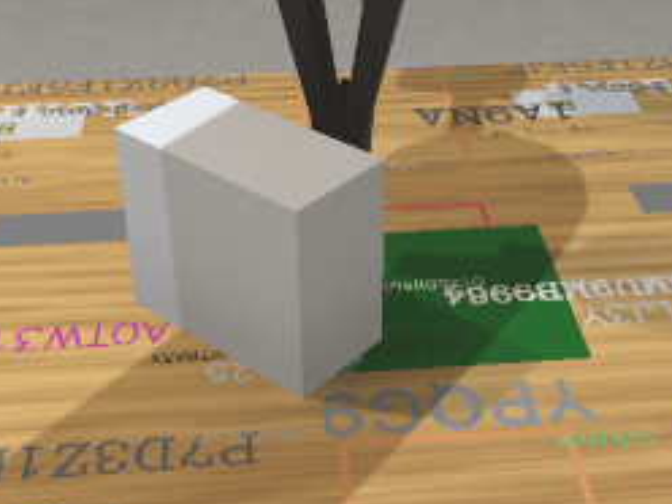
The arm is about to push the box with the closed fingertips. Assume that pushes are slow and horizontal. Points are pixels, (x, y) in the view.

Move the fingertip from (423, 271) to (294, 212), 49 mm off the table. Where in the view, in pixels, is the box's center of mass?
(251, 236)

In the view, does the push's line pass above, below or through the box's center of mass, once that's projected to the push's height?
Through it

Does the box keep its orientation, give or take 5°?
Yes.
